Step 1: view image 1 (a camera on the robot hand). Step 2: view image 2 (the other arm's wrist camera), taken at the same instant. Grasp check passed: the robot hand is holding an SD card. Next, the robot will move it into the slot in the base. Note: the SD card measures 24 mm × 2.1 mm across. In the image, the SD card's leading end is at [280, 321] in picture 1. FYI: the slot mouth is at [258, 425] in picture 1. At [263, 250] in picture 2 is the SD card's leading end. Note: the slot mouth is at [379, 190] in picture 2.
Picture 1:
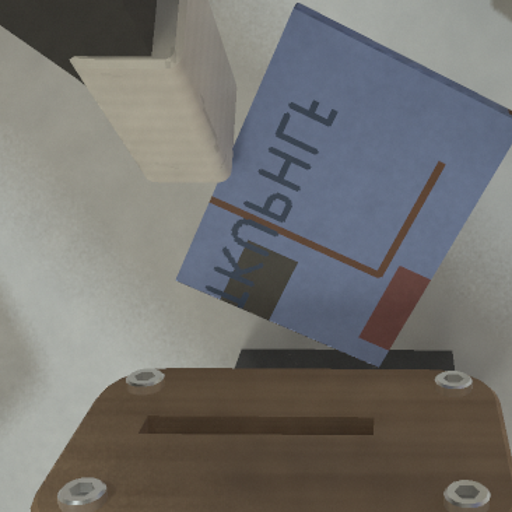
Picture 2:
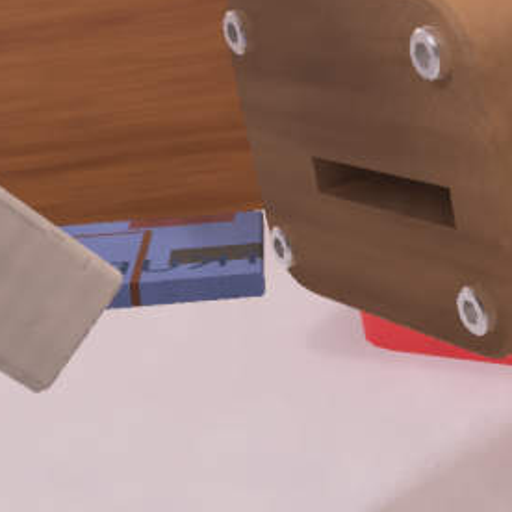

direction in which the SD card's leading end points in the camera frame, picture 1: [-0.45, 0.77, 0.45]
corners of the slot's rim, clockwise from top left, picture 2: [311, 155], [449, 187], [456, 229], [319, 192]
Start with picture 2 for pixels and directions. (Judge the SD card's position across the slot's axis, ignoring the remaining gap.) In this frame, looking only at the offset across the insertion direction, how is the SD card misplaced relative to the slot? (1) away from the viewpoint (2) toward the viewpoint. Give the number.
1
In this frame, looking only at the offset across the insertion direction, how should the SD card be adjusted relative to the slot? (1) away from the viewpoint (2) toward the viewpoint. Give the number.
2
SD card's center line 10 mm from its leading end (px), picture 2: [152, 259]
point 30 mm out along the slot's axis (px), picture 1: [243, 162]
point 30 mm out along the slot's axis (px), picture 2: [76, 290]
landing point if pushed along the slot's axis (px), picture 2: [371, 213]
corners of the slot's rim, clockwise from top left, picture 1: [147, 415], [374, 417], [373, 435], [138, 433]
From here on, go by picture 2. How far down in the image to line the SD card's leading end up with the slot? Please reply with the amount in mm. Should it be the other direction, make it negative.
-2
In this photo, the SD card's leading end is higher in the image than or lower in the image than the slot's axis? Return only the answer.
lower
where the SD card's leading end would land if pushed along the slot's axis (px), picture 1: [284, 413]
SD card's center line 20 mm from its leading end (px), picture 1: [358, 169]
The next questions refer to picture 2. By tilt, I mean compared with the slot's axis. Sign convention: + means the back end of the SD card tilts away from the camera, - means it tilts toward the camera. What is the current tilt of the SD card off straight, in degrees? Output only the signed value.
+23.5
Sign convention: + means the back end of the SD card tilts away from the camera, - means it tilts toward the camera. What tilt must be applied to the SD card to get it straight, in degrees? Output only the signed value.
-23.5
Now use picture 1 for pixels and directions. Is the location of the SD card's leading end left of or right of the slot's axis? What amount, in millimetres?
3 mm right
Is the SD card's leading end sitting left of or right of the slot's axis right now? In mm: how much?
3 mm right
